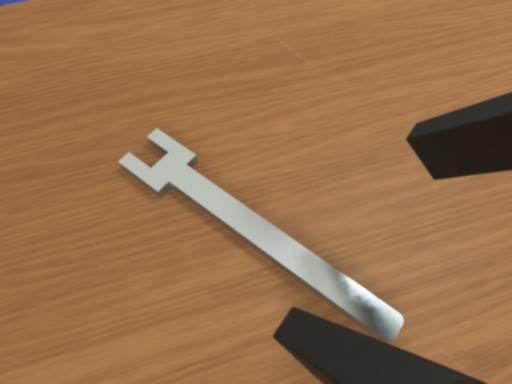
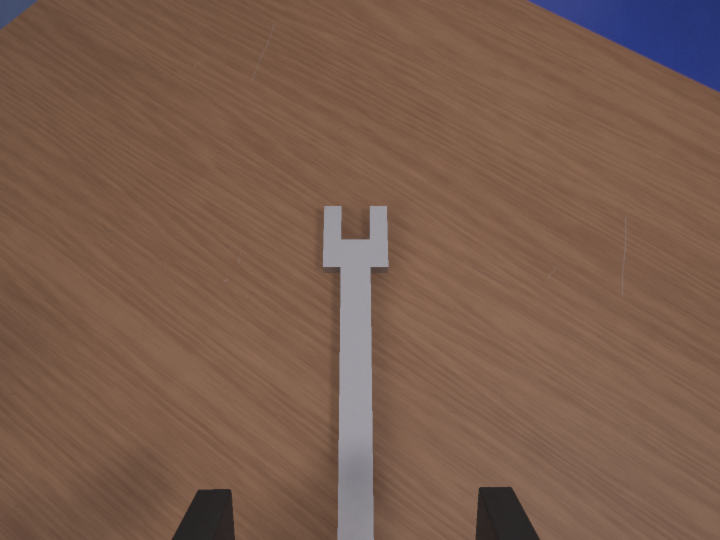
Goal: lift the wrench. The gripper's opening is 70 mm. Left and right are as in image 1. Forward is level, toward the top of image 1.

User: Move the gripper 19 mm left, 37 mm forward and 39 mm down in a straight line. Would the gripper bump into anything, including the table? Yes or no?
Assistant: No
